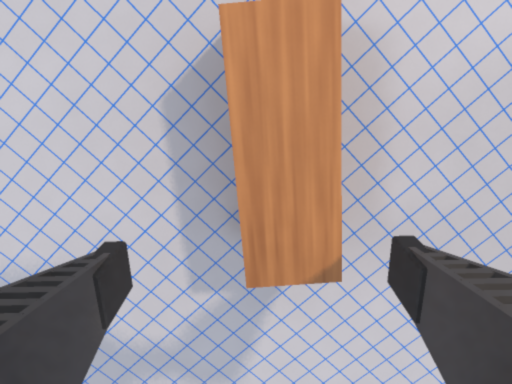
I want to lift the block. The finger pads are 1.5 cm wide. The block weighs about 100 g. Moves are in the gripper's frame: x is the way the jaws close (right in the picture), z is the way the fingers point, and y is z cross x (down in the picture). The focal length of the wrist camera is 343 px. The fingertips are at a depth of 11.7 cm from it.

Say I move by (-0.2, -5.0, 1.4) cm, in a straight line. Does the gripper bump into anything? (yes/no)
no

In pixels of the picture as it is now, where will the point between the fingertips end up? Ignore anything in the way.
(251, 107)

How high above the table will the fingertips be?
4.3 cm

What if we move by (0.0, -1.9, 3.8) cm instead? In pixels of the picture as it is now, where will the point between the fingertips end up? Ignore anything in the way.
(257, 179)

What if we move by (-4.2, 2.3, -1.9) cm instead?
(124, 361)
